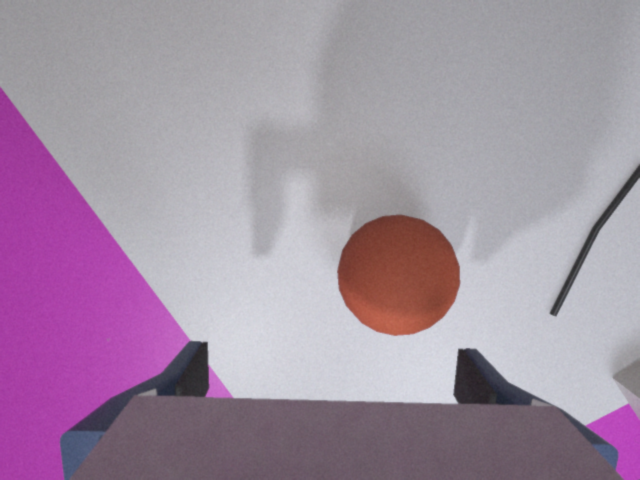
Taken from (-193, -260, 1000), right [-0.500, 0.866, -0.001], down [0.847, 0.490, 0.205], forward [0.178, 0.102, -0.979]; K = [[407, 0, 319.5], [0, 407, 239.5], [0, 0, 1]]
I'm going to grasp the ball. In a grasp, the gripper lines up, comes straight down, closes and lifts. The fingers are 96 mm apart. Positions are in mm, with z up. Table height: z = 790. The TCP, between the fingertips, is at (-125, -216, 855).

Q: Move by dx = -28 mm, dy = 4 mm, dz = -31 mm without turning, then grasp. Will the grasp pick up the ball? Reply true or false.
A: true

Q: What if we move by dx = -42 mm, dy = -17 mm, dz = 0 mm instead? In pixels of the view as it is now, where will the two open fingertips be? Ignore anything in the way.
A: (219, 254) and (480, 261)
